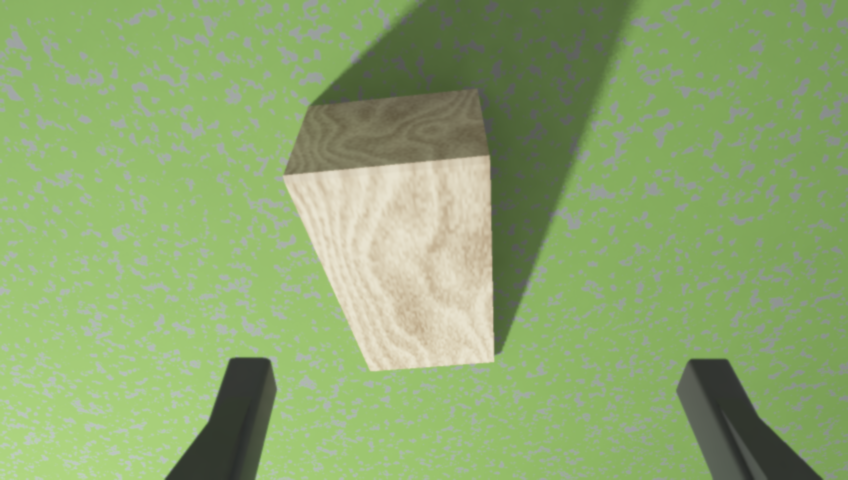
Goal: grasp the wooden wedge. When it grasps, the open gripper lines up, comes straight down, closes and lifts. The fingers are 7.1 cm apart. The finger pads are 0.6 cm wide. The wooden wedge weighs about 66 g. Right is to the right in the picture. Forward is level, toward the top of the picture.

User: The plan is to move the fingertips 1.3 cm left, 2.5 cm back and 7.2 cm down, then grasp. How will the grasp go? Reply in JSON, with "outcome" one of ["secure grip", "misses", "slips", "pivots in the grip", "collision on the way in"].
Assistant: {"outcome": "secure grip"}
